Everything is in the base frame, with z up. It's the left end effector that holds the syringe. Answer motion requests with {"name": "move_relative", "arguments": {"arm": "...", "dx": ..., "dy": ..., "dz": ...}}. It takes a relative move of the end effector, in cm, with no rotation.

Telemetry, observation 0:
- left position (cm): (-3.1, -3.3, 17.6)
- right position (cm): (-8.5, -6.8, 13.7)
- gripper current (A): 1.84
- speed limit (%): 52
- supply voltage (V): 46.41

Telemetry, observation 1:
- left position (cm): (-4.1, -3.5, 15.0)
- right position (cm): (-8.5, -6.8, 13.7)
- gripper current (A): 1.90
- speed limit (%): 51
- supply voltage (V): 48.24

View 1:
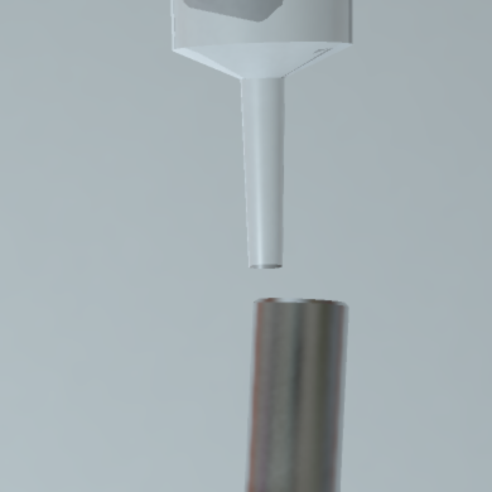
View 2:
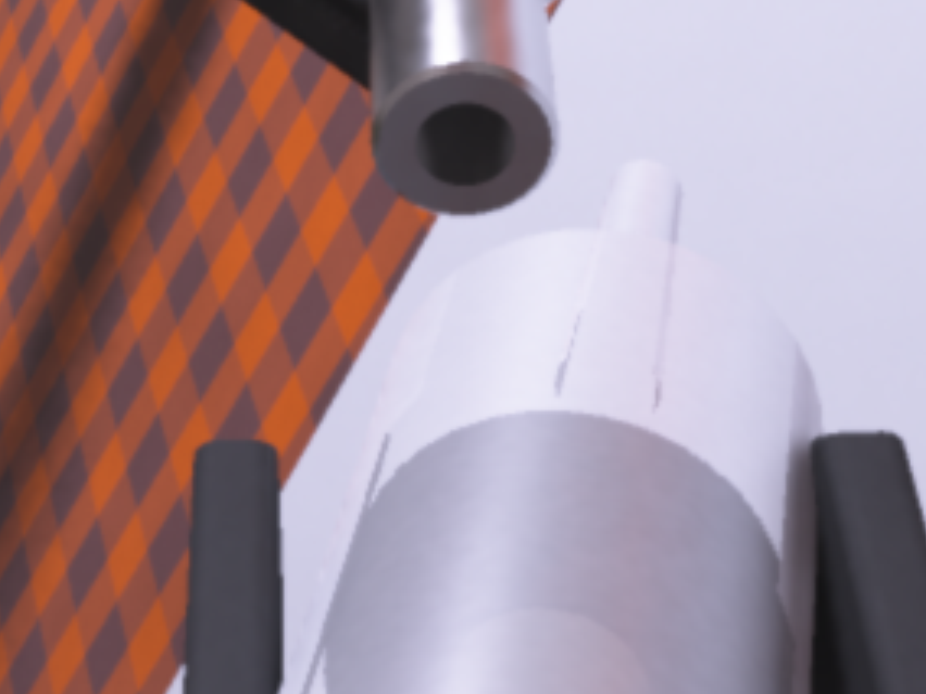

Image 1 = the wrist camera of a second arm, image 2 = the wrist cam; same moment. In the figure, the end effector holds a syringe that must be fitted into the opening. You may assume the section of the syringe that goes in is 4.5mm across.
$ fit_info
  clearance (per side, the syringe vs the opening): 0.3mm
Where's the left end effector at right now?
(-4.1, -3.5, 15.0)
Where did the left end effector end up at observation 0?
(-3.1, -3.3, 17.6)
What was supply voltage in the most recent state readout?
48.24 V
